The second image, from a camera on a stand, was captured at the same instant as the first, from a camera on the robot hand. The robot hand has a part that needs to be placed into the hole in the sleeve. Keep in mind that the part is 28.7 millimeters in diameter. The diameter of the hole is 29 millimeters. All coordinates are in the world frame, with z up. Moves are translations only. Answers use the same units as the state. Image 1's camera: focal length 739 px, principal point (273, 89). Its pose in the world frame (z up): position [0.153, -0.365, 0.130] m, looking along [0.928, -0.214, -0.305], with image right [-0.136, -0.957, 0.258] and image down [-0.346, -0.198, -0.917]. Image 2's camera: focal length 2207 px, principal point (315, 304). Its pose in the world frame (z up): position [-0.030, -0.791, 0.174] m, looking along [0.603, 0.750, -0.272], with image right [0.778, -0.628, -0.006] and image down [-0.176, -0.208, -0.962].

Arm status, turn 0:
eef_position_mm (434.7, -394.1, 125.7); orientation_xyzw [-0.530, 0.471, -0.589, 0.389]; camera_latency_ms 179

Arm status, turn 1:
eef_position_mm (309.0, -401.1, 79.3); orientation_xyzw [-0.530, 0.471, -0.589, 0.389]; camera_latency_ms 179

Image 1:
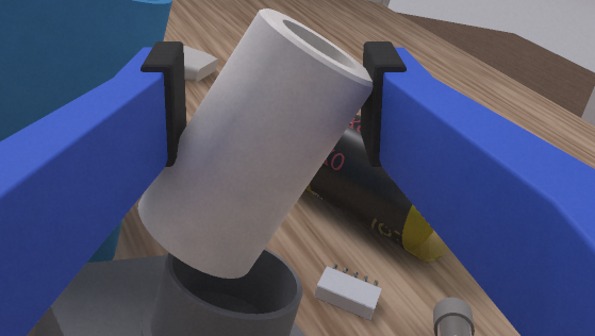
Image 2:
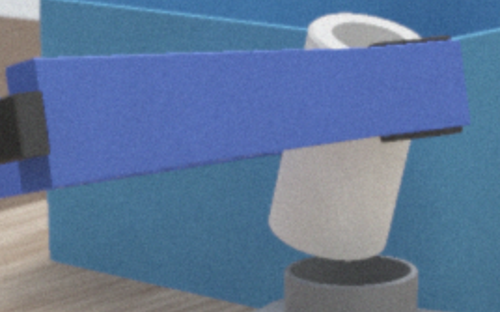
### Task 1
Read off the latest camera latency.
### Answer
179 ms
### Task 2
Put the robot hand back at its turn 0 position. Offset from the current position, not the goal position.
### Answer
(125.7, 7.0, 46.4)
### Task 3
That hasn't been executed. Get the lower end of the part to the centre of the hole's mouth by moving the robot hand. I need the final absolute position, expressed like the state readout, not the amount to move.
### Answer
(307.3, -411.9, 72.0)
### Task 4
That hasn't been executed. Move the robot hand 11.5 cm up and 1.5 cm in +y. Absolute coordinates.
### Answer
(309.0, -386.1, 194.3)
